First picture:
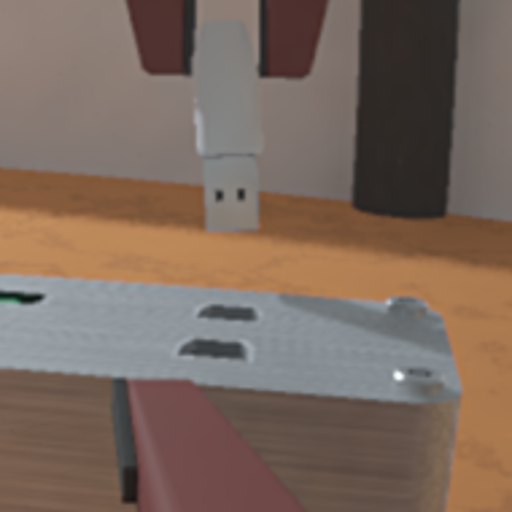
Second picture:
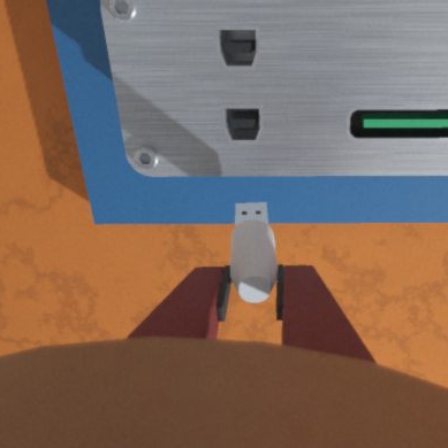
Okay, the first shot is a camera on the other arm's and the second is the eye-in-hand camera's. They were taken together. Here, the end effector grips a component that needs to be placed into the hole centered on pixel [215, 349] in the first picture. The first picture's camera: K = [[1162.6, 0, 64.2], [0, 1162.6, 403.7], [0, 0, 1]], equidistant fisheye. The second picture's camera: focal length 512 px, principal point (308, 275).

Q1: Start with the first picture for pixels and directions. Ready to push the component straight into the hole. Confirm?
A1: No. Tilt the component's rear end 5 degrees right and 7 degrees closer to the camera, pivoting on its tip. Move the component 2.0 mm left and 39.7 mm closer to the camera. Then slide it straight in.
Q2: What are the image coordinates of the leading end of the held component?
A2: (234, 229)
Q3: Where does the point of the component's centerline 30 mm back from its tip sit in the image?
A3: (223, 42)
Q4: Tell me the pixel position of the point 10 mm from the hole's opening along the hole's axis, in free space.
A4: (218, 273)
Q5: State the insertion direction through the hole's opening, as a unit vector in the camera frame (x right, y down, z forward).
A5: [-0.01, 0.94, 0.34]
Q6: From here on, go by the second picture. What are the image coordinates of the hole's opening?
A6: (238, 48)
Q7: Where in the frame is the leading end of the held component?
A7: (251, 214)
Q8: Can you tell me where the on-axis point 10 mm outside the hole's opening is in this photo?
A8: (233, 51)
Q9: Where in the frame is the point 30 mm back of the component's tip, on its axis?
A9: (254, 280)
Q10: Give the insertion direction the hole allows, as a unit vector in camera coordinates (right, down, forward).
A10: [-0.01, -0.48, 0.88]
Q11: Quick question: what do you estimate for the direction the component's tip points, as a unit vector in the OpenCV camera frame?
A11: [-0.11, -0.57, 0.81]
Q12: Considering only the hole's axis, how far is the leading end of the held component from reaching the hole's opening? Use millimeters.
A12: 7.9 mm
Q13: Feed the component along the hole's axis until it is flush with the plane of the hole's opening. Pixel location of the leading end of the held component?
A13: (254, 204)
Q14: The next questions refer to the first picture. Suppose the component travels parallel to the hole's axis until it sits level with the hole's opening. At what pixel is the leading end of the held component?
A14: (232, 277)
